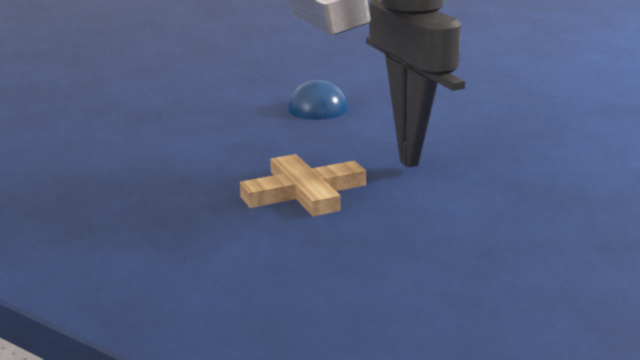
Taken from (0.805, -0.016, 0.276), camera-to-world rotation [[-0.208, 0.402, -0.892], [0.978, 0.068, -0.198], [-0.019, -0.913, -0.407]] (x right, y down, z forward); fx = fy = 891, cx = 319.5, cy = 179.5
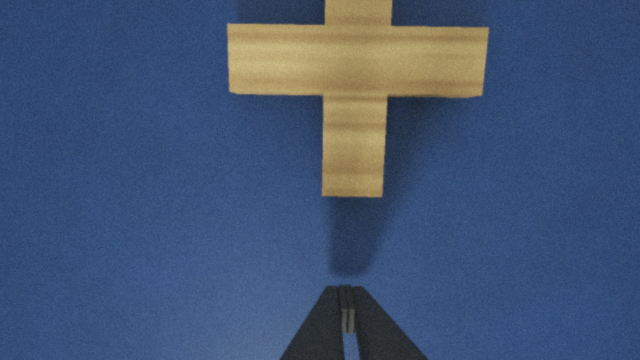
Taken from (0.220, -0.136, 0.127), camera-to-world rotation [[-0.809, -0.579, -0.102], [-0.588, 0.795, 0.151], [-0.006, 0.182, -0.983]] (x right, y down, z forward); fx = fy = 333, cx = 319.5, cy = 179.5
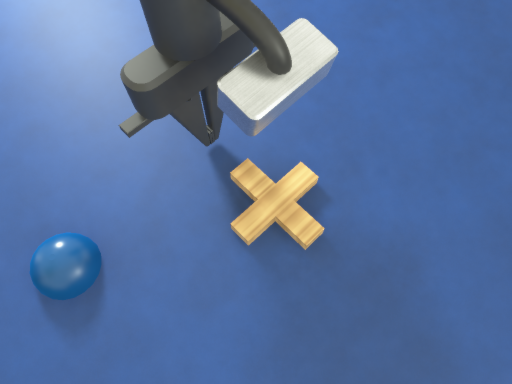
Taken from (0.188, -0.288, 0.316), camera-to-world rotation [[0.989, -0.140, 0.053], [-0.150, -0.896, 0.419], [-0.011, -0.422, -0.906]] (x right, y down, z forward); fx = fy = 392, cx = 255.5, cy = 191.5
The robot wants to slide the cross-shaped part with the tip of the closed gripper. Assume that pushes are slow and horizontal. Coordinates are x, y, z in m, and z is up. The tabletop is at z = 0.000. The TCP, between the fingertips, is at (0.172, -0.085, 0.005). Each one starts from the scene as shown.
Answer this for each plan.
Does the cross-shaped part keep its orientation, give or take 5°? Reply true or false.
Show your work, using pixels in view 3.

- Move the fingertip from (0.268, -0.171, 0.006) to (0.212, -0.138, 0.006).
Center of mass: (275, 202)
Path: (331, 208) to (260, 183)
Looking along the push, its line passes 0.012 m right of the center of mass.
Pushing on the right turns it counterclockwise.
Answer: false

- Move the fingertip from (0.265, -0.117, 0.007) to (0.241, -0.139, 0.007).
Center of mass: (275, 202)
Path: (314, 154) to (293, 179)
The line of the push goes through the center of mass.
That leaves almost no lever to turn it.
Answer: true

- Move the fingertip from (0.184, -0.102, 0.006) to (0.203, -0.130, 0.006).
Center of mass: (275, 202)
Path: (224, 153) to (249, 176)
Looking along the push, its line passes 0.001 m left of the center of mass.
That leaves almost no lever to turn it.
Answer: true

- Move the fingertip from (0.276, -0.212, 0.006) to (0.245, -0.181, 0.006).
Center of mass: (275, 202)
Path: (353, 254) to (307, 223)
The line of the push goes through the center of mass.
That leaves almost no lever to turn it.
Answer: true

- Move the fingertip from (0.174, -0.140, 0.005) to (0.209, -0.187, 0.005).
Center of mass: (275, 202)
Path: (218, 192) to (266, 236)
Looking along the push, its line passes 0.027 m right of the center of mass.
Pushing on the right turns it counterclockwise.
Answer: false
